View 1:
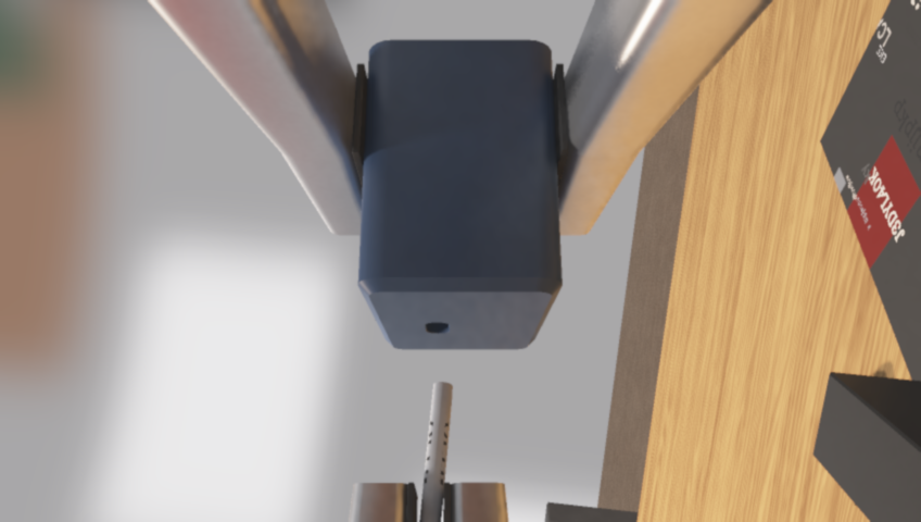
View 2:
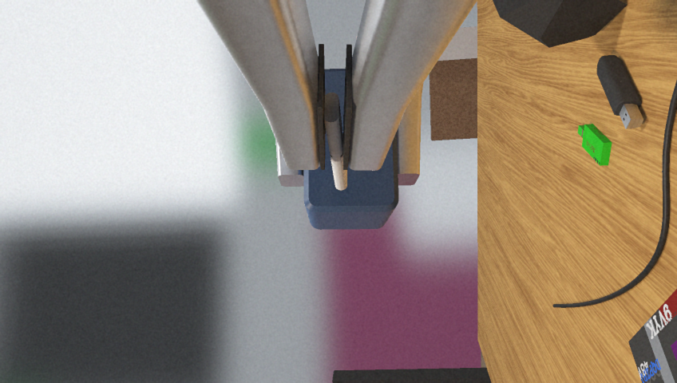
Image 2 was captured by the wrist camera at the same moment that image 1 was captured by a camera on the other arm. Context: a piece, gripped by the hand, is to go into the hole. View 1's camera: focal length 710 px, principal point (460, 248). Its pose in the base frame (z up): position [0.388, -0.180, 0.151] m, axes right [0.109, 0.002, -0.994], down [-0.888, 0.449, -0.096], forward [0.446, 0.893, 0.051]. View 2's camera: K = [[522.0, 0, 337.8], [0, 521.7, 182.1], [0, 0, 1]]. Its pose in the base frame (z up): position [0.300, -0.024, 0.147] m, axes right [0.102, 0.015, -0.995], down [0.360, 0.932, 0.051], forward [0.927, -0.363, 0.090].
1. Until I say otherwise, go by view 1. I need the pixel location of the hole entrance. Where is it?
(437, 328)

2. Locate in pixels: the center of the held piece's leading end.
(443, 390)

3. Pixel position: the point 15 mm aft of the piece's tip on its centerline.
(433, 488)

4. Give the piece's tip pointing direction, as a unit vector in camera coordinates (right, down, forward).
[0.08, -0.84, 0.54]

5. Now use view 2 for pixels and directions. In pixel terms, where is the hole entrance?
(338, 142)

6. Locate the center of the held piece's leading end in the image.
(341, 177)

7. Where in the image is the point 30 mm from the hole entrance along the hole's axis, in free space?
(339, 98)

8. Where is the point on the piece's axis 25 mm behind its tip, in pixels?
(332, 118)

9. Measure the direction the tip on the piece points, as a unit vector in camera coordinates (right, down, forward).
[0.07, 0.46, 0.88]

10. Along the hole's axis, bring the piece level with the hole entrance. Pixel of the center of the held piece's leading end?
(340, 184)

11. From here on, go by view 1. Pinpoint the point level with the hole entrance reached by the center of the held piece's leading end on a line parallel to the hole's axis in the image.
(443, 343)

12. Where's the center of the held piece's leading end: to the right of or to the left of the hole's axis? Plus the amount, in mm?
right, 0.9 mm

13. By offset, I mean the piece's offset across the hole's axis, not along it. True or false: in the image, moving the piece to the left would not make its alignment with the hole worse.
True

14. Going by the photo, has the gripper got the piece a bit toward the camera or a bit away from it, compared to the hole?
A bit away from the camera, 11.2 mm.

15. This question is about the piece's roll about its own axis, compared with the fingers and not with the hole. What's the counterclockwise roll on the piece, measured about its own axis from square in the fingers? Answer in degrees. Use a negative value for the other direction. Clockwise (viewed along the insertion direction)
0

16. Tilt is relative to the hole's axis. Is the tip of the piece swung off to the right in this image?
Yes.

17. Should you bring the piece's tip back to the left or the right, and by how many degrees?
The left, 5°

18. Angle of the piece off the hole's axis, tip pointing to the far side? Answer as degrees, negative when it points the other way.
15

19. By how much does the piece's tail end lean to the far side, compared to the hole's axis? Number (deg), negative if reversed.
-15

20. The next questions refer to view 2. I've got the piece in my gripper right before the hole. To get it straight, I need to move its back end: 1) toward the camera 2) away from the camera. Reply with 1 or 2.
1
